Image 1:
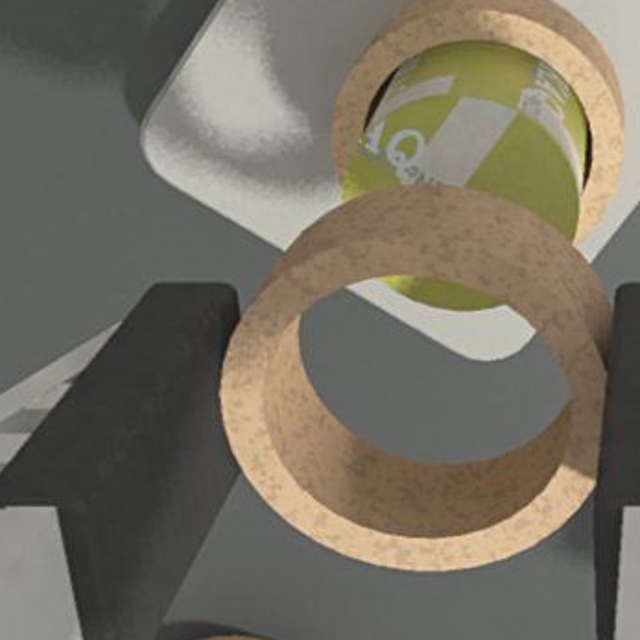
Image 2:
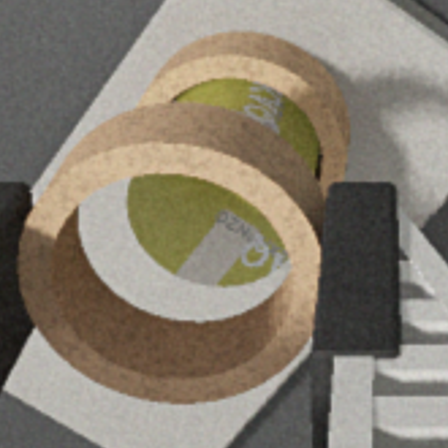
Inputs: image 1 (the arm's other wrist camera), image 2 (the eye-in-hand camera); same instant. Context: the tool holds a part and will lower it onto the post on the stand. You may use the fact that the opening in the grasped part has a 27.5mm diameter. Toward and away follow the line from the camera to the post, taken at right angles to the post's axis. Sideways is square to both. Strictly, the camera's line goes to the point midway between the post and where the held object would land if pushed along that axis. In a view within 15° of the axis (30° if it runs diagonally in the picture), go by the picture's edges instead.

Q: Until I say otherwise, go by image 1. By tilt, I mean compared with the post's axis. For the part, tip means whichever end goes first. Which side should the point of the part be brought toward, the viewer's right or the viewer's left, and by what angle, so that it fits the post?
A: The viewer's left, 2°
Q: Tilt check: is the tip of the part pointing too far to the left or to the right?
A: right
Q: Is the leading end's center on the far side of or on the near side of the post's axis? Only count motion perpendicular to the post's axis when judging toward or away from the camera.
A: Far side
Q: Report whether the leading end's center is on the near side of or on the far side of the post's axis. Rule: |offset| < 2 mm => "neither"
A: Far side
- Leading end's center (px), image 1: [440, 346]
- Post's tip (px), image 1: [461, 207]
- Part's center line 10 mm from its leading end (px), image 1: [419, 407]
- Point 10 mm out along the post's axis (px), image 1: [448, 252]
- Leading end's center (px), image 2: [189, 228]
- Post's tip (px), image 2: [215, 211]
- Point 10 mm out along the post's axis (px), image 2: [199, 251]
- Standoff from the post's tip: 15.6 mm
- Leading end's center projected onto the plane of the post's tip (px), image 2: [215, 166]
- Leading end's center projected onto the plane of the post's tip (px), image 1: [461, 267]
